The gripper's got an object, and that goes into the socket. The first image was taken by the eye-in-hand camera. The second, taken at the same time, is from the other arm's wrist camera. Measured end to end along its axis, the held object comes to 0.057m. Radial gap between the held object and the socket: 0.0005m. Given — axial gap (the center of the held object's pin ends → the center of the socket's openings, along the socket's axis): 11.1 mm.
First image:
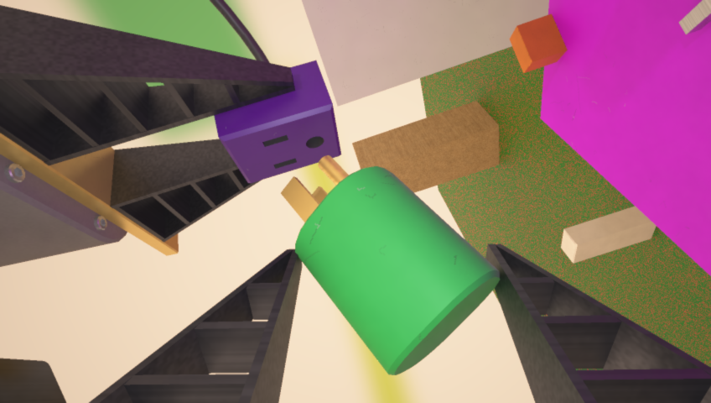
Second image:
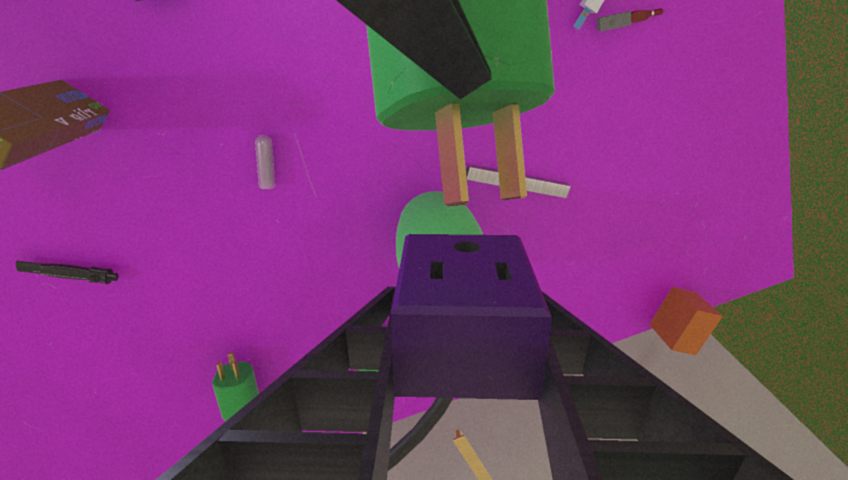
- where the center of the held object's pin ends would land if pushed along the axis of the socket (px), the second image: (469, 254)
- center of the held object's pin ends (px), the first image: (311, 176)
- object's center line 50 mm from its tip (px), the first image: (429, 304)
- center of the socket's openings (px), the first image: (296, 147)
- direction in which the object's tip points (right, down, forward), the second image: [0.10, 0.99, 0.05]
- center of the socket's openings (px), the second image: (468, 258)
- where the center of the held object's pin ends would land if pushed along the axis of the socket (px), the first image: (302, 146)
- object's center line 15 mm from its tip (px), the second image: (463, 126)
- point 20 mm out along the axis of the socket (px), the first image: (313, 203)

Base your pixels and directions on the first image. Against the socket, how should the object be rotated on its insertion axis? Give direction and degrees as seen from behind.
Clockwise 28.7°

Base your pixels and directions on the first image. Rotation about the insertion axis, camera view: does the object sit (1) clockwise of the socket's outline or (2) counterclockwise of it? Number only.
2

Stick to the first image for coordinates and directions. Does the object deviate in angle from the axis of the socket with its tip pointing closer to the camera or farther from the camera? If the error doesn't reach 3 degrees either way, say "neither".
farther

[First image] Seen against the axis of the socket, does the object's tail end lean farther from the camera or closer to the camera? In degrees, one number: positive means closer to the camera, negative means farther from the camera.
7.5
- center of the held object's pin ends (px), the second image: (471, 203)

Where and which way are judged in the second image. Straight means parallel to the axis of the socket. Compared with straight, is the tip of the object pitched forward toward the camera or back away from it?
The tip is pitched forward toward the camera.
